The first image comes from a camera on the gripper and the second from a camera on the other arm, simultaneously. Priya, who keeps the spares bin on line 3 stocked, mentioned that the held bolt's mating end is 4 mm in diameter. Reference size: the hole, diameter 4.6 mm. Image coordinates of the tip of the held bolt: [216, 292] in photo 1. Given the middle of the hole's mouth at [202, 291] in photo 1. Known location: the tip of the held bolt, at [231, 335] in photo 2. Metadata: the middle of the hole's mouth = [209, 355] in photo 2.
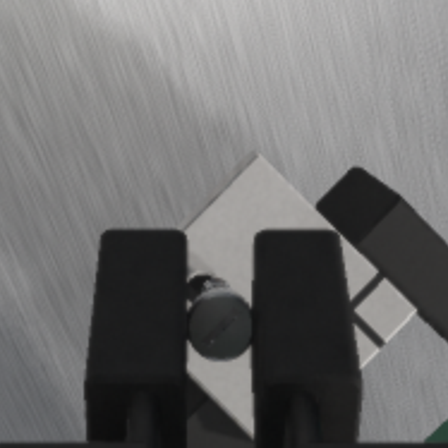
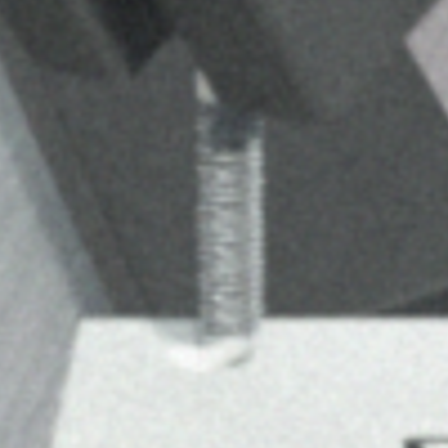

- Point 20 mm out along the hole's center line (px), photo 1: [203, 313]
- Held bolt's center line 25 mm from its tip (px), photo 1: [220, 321]
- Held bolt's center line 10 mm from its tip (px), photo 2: [231, 181]
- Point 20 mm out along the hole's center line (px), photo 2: [208, 46]
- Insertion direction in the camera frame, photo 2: [0.00, 0.98, 0.22]
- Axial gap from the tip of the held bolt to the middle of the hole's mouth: 1.7 mm
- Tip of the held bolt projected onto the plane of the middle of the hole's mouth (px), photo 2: [231, 361]
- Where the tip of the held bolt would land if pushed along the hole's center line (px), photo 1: [216, 290]
